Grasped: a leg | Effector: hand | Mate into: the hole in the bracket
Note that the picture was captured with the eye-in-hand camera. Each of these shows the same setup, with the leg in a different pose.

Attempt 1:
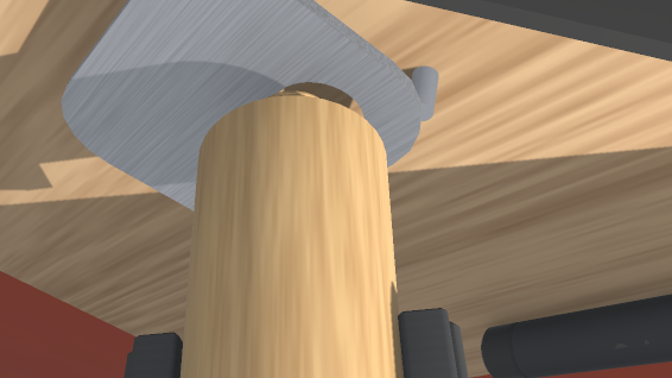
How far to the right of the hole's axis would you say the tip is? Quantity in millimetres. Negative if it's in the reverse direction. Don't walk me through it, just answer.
-4
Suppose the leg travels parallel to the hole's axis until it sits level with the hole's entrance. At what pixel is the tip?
(294, 113)

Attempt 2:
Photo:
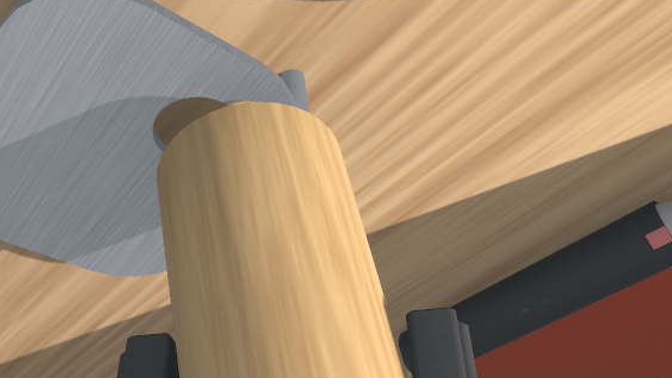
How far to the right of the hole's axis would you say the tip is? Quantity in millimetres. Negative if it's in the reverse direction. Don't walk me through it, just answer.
+8
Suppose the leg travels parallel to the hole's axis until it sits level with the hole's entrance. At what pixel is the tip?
(241, 128)

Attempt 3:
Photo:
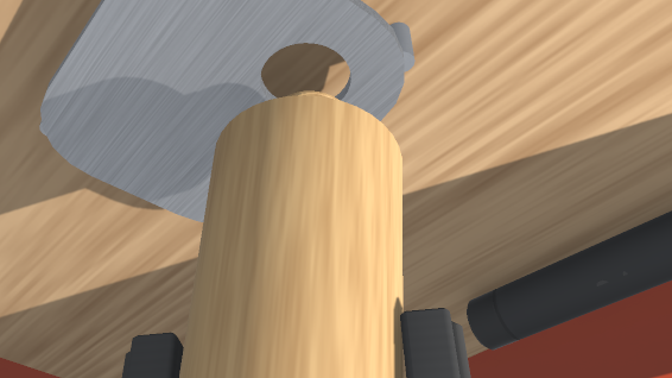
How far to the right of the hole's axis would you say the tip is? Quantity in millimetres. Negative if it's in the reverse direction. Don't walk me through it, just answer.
+1
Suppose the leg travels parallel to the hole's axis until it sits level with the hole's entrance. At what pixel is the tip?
(310, 87)

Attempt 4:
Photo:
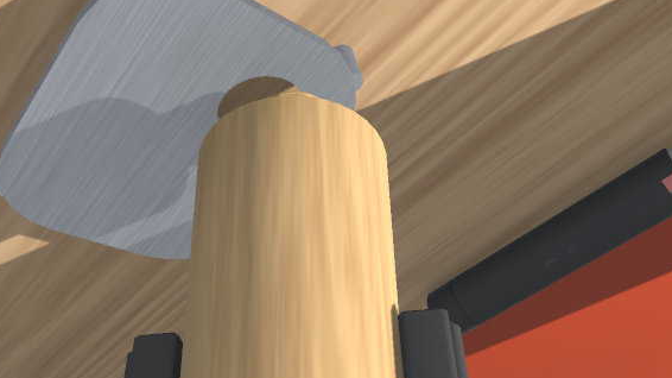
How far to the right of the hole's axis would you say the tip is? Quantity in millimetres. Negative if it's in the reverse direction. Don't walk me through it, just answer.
+5
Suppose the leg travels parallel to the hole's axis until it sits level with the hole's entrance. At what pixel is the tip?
(285, 93)

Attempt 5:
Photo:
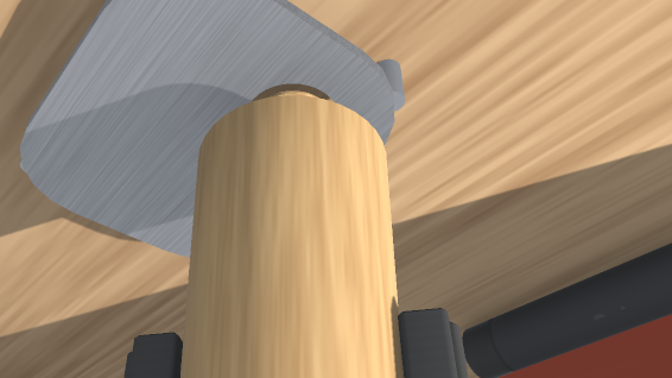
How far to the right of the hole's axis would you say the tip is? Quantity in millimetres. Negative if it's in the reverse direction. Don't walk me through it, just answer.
0
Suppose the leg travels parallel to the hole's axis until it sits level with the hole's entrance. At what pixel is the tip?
(292, 120)

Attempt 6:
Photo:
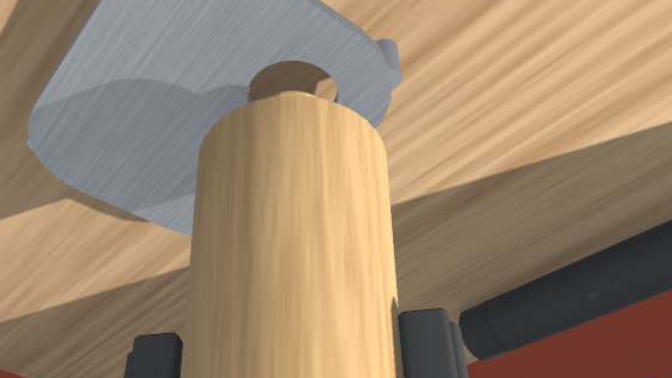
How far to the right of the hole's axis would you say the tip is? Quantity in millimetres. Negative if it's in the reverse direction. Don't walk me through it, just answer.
0
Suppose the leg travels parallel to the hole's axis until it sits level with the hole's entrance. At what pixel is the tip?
(292, 97)
